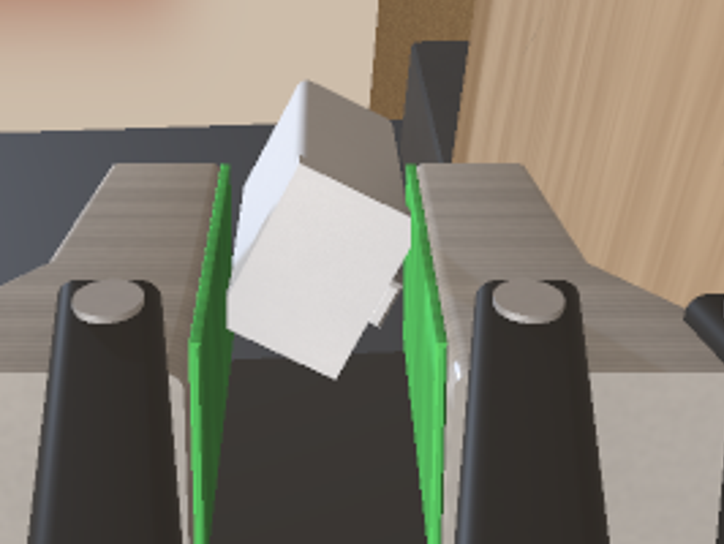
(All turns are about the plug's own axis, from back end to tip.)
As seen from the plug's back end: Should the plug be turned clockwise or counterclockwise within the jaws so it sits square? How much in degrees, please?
counterclockwise, 27 deg
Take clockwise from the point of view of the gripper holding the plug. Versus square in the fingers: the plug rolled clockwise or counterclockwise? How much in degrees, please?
clockwise, 27 deg
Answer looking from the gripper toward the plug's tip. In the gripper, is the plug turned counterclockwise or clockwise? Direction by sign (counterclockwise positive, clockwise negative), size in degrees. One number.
-27
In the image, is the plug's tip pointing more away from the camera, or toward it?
away
